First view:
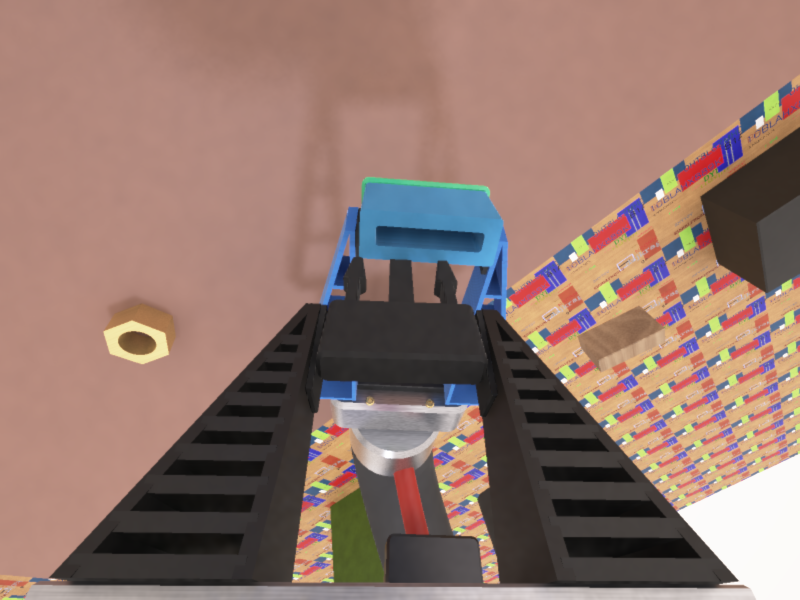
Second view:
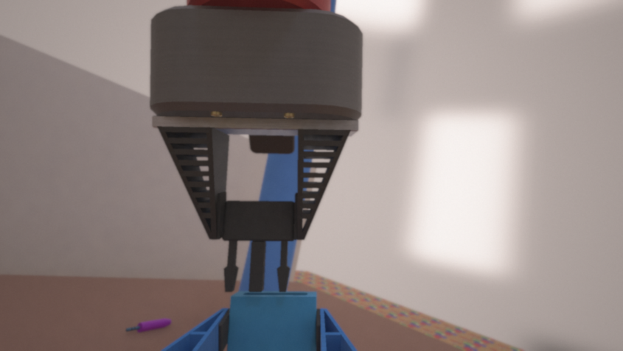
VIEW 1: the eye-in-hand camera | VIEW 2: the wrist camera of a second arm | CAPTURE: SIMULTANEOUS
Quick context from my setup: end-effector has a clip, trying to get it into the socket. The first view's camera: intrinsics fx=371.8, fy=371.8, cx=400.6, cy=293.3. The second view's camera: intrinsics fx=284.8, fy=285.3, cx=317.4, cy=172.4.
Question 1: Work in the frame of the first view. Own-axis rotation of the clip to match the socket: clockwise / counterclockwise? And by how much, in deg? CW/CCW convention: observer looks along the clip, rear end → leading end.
2° clockwise
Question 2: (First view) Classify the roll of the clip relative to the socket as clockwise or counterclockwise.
counterclockwise
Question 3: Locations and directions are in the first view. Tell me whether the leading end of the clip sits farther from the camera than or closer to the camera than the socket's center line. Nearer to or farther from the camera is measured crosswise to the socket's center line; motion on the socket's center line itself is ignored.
farther
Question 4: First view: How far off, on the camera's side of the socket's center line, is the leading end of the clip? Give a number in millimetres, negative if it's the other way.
-7.7
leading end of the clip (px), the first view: (400, 267)
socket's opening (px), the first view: (429, 239)
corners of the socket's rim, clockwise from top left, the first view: (375, 225), (485, 233), (481, 252), (374, 245)
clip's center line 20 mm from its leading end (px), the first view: (400, 302)
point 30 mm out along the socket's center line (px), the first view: (438, 290)
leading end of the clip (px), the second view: (256, 291)
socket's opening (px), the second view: (275, 293)
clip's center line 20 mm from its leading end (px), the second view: (258, 251)
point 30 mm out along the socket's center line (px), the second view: (277, 238)
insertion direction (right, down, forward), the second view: [-0.01, 0.97, -0.24]
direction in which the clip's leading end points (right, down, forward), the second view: [-0.01, 0.97, -0.24]
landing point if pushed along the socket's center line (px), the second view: (256, 296)
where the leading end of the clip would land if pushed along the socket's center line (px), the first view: (399, 263)
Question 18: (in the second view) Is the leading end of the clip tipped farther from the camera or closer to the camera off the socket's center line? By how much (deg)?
0°
